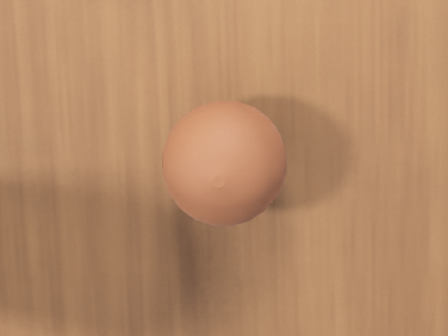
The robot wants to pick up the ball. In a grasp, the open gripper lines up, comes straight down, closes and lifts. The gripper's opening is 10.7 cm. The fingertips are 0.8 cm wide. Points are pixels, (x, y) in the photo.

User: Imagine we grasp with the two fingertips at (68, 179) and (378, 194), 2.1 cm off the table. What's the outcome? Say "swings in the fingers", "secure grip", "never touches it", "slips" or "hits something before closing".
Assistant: secure grip
